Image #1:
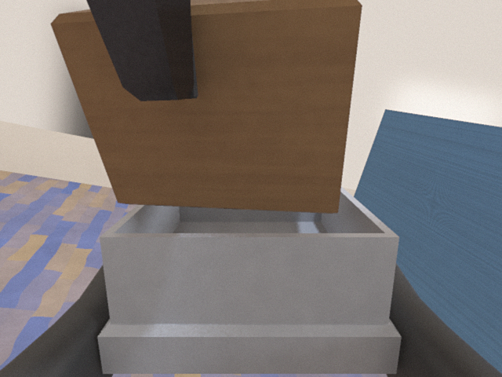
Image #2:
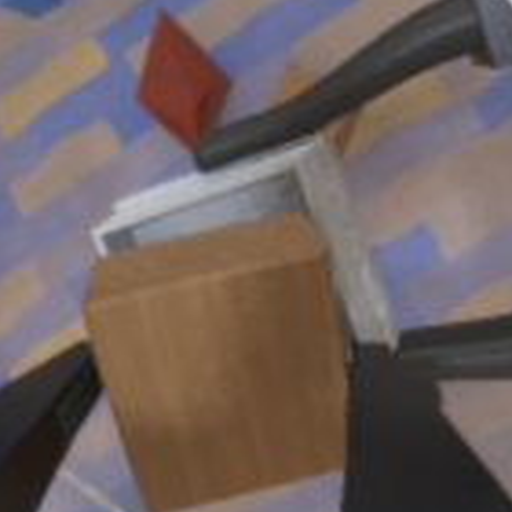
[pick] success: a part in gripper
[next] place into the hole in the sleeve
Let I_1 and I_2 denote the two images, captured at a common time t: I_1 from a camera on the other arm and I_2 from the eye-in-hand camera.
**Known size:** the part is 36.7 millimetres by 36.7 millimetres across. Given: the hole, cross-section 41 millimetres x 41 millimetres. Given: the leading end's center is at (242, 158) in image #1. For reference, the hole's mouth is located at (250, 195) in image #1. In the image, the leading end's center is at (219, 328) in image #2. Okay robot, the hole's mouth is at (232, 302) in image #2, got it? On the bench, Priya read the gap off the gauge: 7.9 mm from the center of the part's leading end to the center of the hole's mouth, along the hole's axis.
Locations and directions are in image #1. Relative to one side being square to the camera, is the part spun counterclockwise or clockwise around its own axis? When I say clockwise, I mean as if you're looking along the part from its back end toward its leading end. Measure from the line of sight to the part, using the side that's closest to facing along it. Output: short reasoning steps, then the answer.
Across its leading end, its midline runs from (164, 156) to (326, 159)
Square to the camera, that would run from (159, 165) to (323, 151)
So it's rolled about 13° clockwise
Answer: clockwise
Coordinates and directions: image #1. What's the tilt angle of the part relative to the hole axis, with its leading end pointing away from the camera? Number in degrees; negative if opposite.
19
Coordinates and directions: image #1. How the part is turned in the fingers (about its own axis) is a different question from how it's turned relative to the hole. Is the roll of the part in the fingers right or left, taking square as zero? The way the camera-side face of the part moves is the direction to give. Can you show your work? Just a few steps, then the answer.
Across its leading end, its midline runs from (164, 156) to (326, 159)
Square in the fingers, that would run from (170, 151) to (325, 166)
So it's rolled about 9° right
Answer: right
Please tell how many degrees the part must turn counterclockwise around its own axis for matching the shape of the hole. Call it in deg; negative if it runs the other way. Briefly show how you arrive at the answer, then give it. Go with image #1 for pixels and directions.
Across its leading end, its midline runs from (164, 156) to (326, 159)
Matched to the hole, that would run from (160, 163) to (324, 153)
So it's rolled about 9° clockwise
Answer: 9
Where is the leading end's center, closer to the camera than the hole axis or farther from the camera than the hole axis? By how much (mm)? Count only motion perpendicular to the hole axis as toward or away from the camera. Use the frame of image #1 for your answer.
1.1 mm farther
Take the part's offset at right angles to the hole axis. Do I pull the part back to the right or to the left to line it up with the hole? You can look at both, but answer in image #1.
right
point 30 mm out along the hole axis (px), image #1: (249, 44)
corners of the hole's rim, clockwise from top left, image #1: (113, 233), (177, 175), (323, 175), (385, 233)
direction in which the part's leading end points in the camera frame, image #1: [0.06, 0.83, 0.55]
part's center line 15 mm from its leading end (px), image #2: (224, 358)
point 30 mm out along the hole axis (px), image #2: (183, 370)
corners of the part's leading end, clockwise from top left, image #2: (102, 259), (294, 215), (329, 390), (152, 434)
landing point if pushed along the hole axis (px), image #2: (231, 312)
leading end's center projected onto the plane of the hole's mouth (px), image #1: (242, 194)
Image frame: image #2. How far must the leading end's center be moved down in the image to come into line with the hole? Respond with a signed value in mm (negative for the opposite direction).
-1.9
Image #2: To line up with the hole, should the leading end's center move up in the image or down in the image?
up
